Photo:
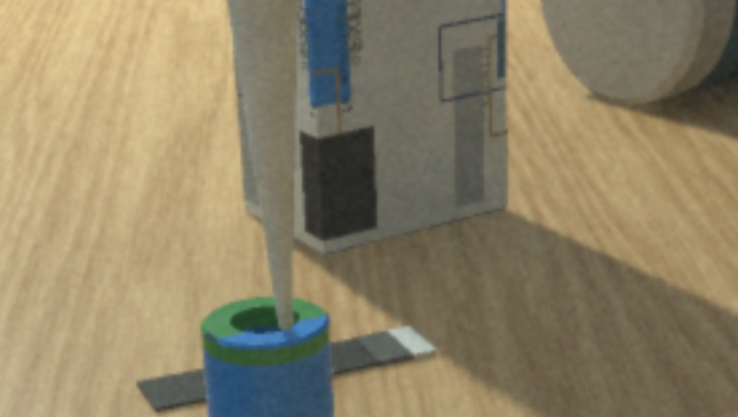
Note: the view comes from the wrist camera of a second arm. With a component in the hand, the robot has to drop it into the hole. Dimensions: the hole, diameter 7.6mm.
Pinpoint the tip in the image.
(285, 326)
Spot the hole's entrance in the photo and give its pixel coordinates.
(264, 319)
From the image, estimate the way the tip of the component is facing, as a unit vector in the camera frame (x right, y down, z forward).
[0.07, 0.79, 0.61]
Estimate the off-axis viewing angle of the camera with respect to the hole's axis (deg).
67°
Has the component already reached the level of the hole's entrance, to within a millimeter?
yes
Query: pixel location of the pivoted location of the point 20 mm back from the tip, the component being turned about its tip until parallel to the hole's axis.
(274, 145)
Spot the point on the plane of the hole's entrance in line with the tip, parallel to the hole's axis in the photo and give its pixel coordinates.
(285, 329)
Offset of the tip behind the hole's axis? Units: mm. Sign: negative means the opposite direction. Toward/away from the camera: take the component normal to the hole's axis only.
-3
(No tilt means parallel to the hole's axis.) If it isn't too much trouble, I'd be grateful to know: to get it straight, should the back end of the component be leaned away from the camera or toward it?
Away
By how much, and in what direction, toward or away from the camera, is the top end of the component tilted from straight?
14° toward the camera
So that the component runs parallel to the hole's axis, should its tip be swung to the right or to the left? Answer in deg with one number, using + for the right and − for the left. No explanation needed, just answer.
0
